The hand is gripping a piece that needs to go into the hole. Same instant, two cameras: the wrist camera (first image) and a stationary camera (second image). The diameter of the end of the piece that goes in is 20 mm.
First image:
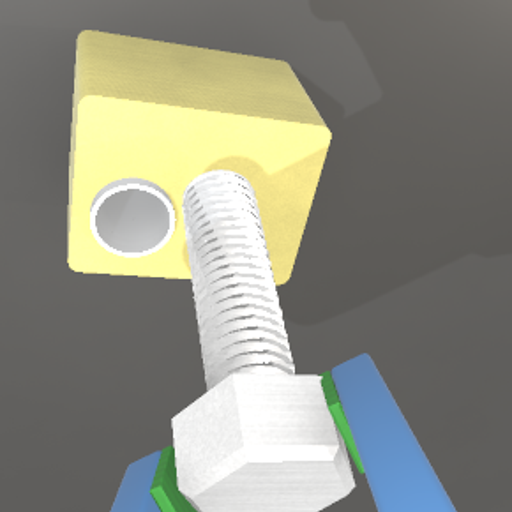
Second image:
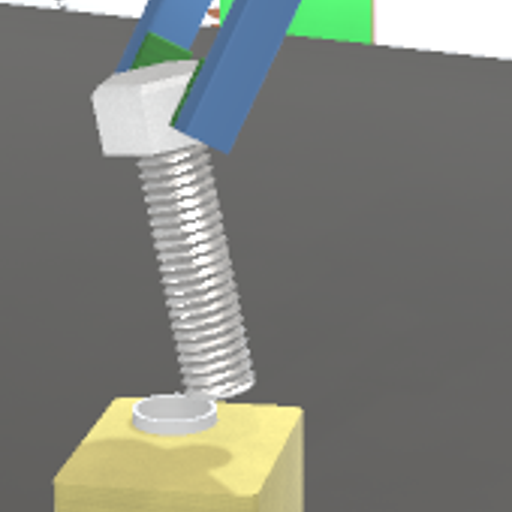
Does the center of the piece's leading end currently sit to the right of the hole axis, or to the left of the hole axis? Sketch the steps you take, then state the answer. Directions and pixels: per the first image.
Tip at x=218, y=197, hole at x=133, y=222
Gap along the axis ≈ 13.3 mm
Pushed straight in, it lands at x=210, y=173
Its miss has a component of 85.9 px to the right
Scale that way ≈ 3.53 px/mm
Offset = 85.9 / 3.53 = 24.3 mm
So: Right
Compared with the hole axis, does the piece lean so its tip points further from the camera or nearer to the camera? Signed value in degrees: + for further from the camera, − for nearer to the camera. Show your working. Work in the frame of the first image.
If it were straight, the piece would be seen about 31° from end-on
It's seen about 41° from end-on
Its back end leans 41 - 31 = 10° further from the camera, so its tip points nearer to the camera
So: -10
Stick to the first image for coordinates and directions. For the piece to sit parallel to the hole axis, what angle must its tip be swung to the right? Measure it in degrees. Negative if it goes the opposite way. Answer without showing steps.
-3
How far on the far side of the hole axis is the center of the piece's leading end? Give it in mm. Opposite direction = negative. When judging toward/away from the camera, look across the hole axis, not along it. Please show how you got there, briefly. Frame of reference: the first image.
The first image: tip at x=218, y=197, hole at x=133, y=222
The second image: tip at x=220, y=389, hole at x=174, y=407
Let g be the gap along the axis, d the offset away from the first image's camera, and s the offset to the right in the first image
s ≈ 24.3 mm
In the first image it looks -4.3 mm out along the axis: 0.52 g + 0.85 d - 0.09 s = -4.3
In the second image it looks 4.8 mm out along the axis: 0.94 g - 0.03 d - 0.33 s = 4.8
Solving: g = 13.3 mm, d = -10.6 mm
So: -10.6
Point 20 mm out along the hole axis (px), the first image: x=138, y=261
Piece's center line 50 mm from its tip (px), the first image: x=244, y=343
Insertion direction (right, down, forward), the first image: [-0.19, -0.64, 0.74]
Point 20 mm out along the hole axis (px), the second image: x=173, y=340
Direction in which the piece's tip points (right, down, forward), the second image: [0.17, 0.93, 0.31]
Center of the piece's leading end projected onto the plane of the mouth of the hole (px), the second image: x=221, y=435
